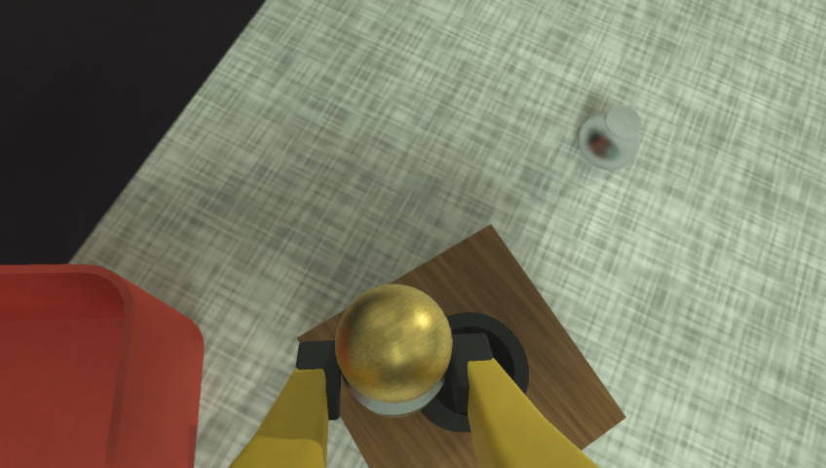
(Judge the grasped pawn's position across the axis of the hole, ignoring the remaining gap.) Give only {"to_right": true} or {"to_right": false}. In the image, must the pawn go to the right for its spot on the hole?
{"to_right": true}

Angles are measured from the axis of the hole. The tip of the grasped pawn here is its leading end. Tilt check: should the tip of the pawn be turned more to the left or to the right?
left

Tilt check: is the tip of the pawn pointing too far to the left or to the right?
right

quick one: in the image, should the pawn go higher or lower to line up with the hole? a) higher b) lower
a
